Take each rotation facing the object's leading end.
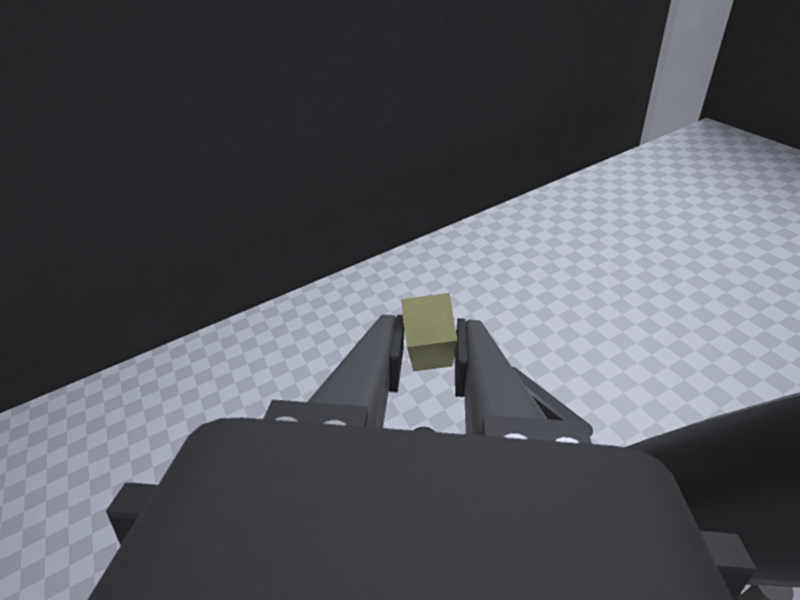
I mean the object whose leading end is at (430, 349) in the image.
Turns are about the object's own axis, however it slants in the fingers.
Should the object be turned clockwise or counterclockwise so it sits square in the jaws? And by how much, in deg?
Counterclockwise, 11 degrees

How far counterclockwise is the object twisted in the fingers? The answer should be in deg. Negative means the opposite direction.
-11
